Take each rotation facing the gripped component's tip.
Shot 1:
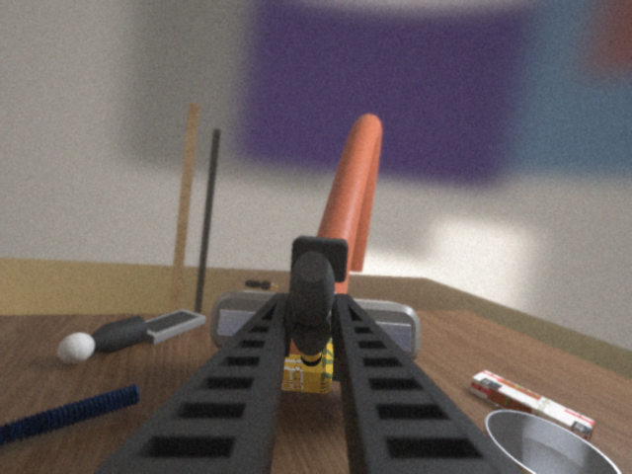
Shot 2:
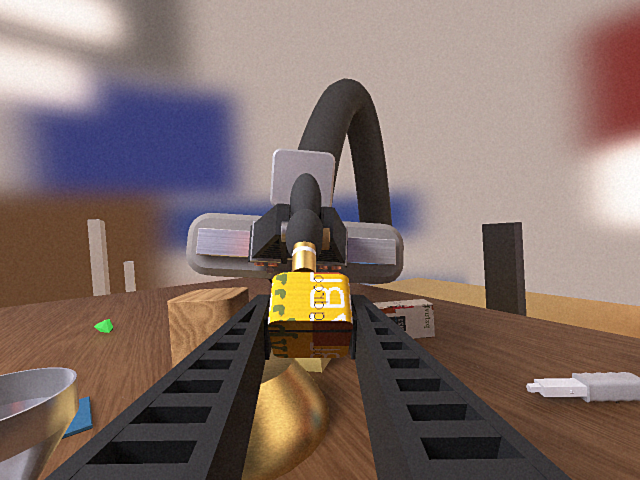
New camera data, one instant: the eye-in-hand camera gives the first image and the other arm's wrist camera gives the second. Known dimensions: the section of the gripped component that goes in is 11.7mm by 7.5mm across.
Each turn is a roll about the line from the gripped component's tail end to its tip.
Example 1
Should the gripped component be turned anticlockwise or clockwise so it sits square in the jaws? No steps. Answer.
clockwise
